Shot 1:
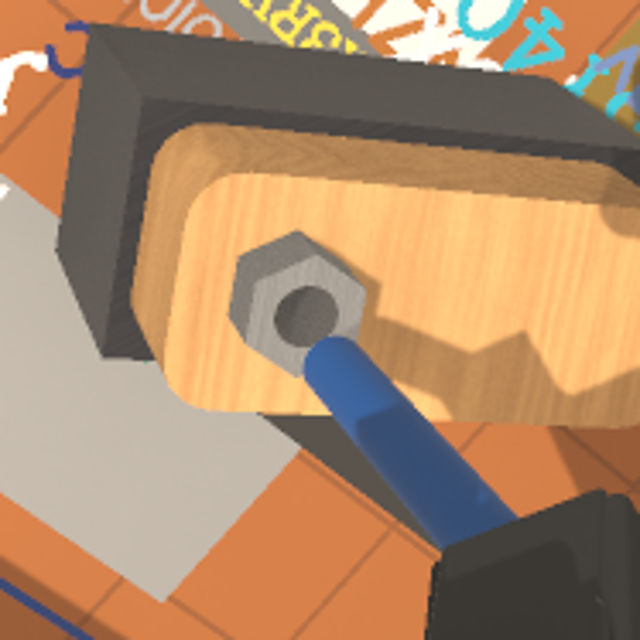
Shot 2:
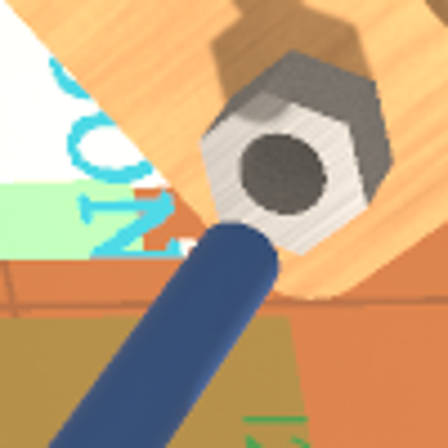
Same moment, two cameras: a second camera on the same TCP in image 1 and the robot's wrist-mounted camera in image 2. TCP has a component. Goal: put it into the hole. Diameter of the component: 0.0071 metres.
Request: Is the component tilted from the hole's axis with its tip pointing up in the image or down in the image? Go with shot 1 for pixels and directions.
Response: down
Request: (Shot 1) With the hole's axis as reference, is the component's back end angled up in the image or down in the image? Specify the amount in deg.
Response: up, 3 deg
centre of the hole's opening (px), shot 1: [306, 316]
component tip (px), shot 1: [333, 366]
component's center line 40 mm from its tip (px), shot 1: [446, 496]
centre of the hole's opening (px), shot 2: [282, 174]
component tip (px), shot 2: [238, 259]
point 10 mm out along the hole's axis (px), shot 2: [250, 222]
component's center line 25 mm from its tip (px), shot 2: [130, 414]
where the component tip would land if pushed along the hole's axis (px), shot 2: [289, 180]
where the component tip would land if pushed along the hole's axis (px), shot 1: [299, 317]
